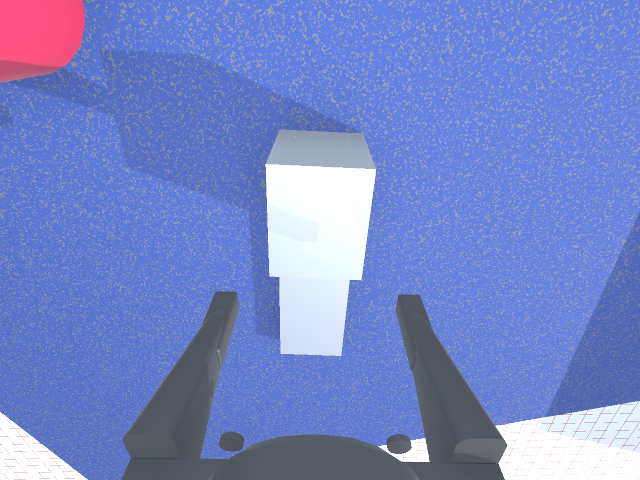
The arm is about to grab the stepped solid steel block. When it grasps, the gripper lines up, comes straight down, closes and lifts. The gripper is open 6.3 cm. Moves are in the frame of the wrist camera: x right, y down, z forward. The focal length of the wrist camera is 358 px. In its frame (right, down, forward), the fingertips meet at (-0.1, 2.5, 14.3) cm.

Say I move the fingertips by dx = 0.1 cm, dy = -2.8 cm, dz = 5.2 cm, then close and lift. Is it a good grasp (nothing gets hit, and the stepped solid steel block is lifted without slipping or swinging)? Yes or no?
Yes

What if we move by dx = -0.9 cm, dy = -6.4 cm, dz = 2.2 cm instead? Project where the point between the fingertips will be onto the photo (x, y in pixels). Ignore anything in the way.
(298, 154)

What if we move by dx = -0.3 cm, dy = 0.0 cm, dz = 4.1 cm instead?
(313, 287)

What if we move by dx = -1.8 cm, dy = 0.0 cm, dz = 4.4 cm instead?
(283, 287)

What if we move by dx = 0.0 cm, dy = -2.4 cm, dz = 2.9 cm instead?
(318, 242)

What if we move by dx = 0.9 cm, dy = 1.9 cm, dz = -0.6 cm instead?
(340, 354)

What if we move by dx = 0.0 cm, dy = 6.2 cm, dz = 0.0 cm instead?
(317, 457)
